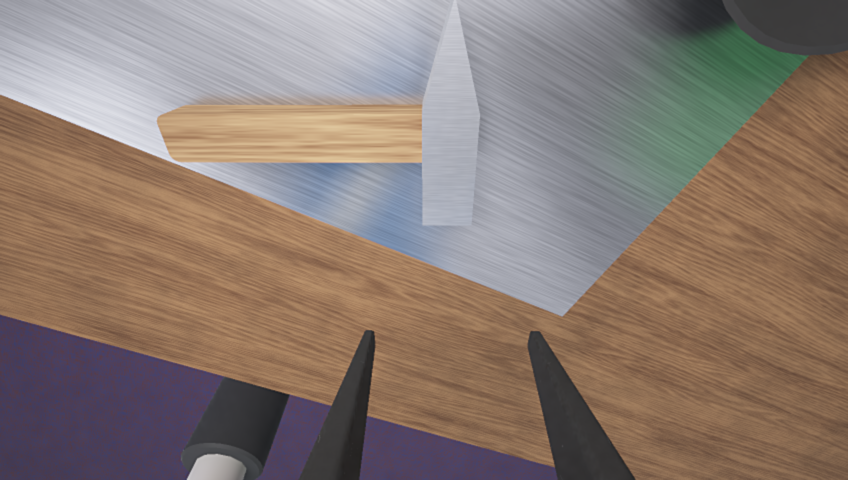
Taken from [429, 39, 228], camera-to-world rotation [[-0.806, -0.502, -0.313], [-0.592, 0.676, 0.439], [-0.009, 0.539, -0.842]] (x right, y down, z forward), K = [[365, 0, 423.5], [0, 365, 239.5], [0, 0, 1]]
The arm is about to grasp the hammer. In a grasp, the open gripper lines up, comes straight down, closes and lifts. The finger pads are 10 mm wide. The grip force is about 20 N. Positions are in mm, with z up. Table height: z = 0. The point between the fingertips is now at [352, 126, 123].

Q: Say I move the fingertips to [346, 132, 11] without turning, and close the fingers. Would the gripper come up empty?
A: Yes
